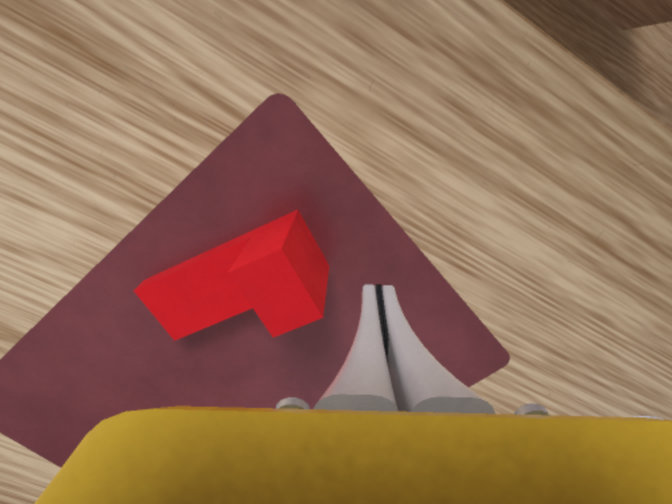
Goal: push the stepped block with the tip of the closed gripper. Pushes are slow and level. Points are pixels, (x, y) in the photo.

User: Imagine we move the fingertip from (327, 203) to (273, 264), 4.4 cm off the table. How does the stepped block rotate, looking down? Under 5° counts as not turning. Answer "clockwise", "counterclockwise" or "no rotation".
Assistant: no rotation
